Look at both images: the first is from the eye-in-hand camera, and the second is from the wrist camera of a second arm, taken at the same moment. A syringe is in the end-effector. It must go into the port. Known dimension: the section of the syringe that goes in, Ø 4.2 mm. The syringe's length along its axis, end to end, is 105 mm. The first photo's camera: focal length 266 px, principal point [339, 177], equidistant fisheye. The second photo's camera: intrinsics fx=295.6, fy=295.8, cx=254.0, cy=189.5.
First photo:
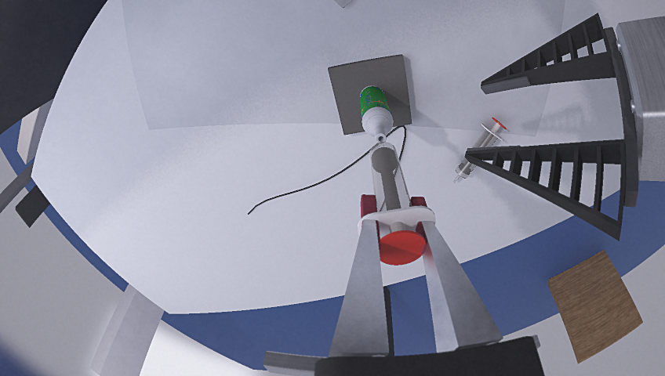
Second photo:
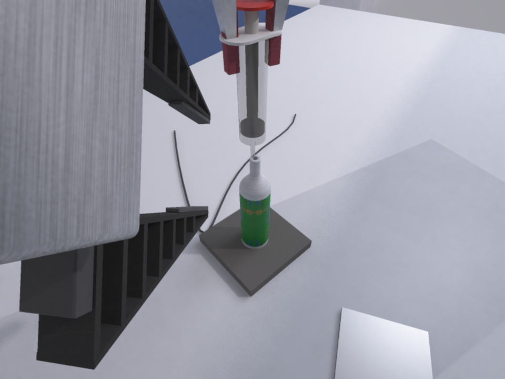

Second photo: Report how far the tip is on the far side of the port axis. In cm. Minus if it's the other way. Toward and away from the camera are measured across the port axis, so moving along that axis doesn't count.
0.3
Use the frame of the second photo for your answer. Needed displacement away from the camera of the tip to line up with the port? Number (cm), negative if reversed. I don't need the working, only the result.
-0.3
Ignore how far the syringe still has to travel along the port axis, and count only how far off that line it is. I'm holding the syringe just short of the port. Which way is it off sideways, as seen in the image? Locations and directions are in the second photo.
Left.
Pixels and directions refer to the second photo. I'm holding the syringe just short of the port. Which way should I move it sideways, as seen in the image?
Right.
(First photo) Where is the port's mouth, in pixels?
[381, 138]
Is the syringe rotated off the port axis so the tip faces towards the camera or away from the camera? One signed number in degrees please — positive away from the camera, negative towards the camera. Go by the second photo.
1
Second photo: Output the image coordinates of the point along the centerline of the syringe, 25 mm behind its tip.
[252, 128]
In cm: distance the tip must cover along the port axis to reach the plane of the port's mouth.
0.1 cm
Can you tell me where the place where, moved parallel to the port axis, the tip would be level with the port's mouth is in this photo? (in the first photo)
[380, 143]
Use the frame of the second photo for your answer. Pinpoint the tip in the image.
[252, 155]
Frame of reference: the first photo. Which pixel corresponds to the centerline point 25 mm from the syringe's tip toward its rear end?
[384, 160]
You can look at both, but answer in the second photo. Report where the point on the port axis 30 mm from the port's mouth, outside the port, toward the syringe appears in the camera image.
[255, 124]
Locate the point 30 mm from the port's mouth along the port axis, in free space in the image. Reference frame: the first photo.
[385, 159]
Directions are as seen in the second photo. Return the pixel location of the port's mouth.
[255, 158]
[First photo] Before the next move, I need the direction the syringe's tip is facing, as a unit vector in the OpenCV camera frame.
[0.03, -0.57, 0.82]
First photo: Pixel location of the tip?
[380, 143]
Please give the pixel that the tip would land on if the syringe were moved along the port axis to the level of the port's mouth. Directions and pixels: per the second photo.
[252, 155]
